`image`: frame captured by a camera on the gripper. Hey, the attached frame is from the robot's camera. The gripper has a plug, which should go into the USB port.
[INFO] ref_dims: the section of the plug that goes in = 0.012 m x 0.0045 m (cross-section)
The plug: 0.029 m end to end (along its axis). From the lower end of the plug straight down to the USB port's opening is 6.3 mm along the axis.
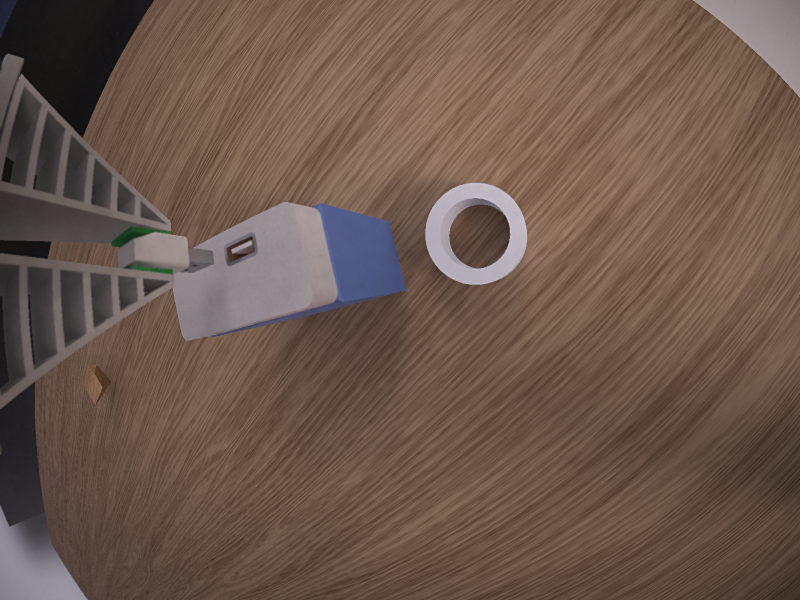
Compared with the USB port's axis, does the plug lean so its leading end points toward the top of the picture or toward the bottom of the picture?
Down
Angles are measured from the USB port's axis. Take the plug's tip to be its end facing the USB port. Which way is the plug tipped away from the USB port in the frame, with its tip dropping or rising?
dropping
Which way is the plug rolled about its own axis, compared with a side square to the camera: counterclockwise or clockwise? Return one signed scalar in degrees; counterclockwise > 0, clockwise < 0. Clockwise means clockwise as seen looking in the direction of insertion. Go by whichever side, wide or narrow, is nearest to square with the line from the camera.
19
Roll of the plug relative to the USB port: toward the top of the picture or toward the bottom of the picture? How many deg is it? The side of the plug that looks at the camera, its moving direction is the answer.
Down, 1 degree
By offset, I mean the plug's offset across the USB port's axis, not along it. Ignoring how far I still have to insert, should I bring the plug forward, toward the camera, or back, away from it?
I should bring it forward.
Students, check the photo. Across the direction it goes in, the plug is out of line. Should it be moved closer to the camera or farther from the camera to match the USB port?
Closer
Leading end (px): [202, 262]
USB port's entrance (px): [240, 249]
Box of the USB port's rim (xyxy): [226, 235, 255, 263]
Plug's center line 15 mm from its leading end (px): [166, 258]
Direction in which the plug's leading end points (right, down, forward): [0.37, 0.00, 0.93]
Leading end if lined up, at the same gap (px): [226, 249]
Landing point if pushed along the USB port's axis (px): [216, 262]
